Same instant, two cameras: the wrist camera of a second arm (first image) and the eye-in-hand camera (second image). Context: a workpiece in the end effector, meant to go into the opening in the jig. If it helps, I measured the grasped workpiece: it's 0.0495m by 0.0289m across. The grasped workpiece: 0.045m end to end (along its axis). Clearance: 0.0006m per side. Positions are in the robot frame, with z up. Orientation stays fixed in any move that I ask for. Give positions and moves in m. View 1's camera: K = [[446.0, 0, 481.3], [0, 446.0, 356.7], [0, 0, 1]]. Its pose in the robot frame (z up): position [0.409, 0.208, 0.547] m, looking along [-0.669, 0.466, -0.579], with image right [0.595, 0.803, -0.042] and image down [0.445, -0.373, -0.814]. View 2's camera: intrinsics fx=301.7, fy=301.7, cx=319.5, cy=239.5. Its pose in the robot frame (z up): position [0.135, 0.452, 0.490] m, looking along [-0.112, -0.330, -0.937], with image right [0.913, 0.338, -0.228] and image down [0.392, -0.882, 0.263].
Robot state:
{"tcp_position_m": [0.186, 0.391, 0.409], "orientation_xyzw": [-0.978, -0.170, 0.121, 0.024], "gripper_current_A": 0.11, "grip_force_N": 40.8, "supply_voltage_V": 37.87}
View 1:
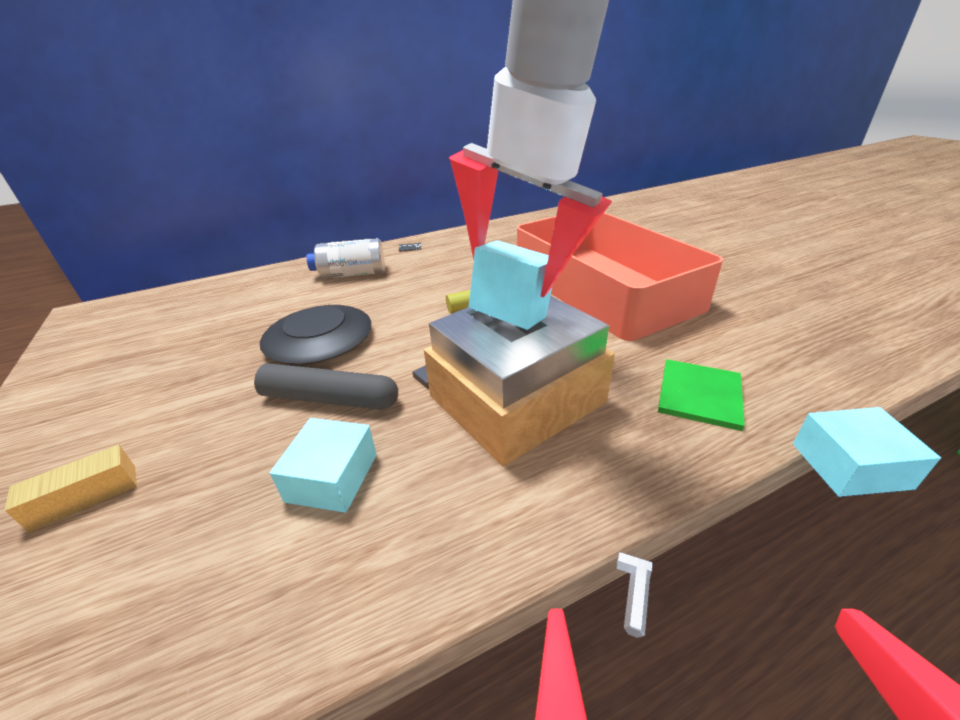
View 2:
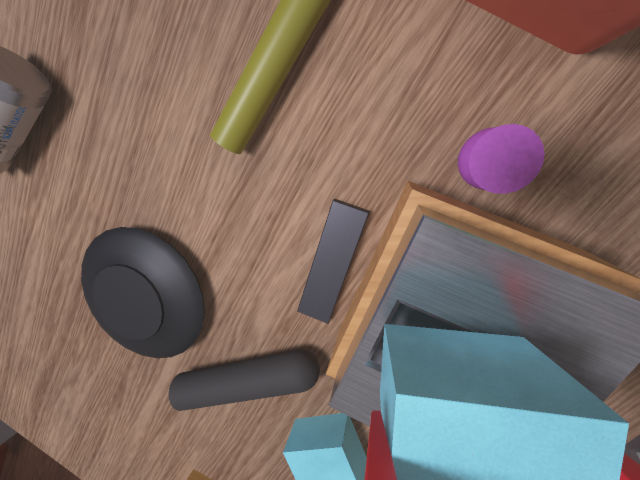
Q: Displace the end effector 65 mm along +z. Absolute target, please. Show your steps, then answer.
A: Now at [0.186, 0.391, 0.409]
Move by [0.000, 0.000, 0.065]
x: 0.186 + 0.000 = 0.186
y: 0.391 + 0.000 = 0.391
z: 0.409 + 0.065 = 0.474
So: [0.186, 0.391, 0.474]
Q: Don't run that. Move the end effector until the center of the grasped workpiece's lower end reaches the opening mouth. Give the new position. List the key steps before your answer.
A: Now at [0.186, 0.391, 0.409]
Move by [0.000, -0.002, -0.004]
x: 0.186 + 0.000 = 0.186
y: 0.391 - 0.002 = 0.389
z: 0.409 - 0.004 = 0.405
So: [0.186, 0.389, 0.405]
